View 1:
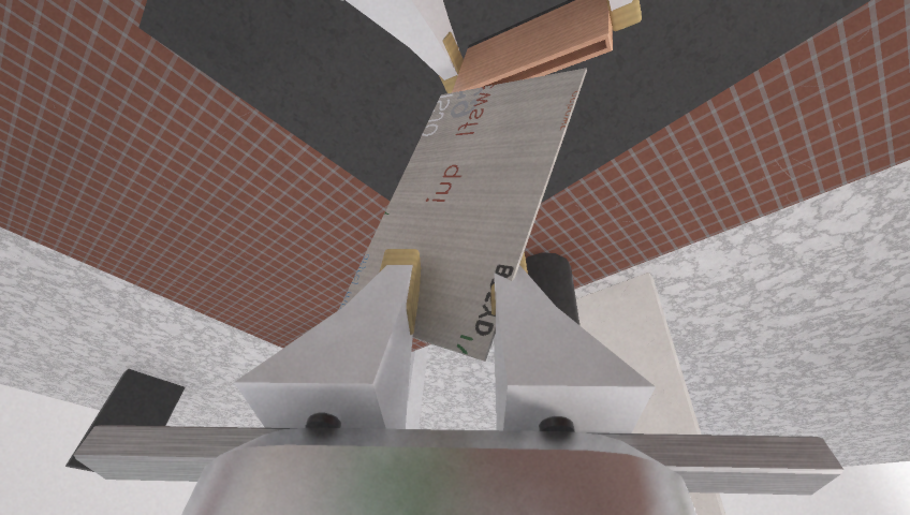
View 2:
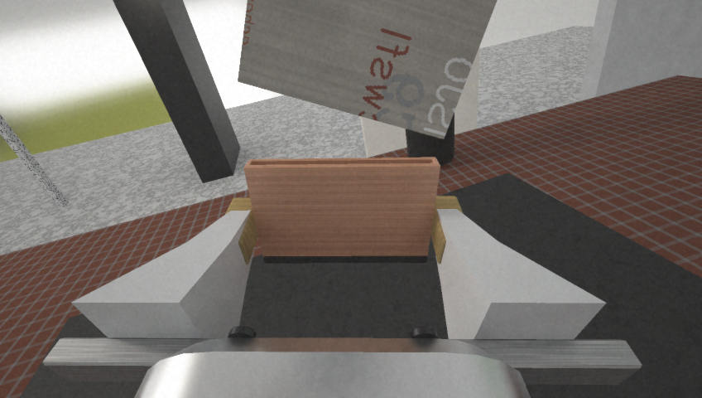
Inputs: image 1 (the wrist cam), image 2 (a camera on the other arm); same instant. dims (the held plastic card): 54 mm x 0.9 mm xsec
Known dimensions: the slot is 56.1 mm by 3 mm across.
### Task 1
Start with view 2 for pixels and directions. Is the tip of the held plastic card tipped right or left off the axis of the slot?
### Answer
Left

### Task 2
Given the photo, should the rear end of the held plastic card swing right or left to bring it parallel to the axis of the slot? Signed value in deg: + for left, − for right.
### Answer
16

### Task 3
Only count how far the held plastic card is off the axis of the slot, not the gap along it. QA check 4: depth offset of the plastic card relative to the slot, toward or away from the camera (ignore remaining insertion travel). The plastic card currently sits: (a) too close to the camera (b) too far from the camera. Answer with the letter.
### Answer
a

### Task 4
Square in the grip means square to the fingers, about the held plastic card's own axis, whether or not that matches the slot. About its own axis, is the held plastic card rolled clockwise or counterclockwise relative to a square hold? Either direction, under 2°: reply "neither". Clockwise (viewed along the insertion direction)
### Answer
Counterclockwise

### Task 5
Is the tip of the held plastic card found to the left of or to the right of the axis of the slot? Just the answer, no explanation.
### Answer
Right

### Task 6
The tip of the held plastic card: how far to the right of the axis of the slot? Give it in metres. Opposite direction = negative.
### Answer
0.0011

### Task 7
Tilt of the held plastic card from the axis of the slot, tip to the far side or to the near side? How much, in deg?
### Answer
Near side, 8°

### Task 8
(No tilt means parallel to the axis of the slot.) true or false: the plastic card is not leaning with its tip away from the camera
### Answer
true
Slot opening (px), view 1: [524, 74]
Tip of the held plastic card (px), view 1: [505, 83]
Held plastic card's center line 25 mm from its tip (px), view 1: [478, 145]
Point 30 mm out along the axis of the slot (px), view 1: [514, 126]
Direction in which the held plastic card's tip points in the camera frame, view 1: [0.36, -0.89, 0.29]
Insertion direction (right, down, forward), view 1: [0.20, -0.81, 0.56]
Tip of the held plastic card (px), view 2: [344, 111]
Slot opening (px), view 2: [341, 161]
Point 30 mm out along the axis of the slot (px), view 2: [337, 54]
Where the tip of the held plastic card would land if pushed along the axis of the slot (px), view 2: [345, 173]
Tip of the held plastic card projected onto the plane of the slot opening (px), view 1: [511, 55]
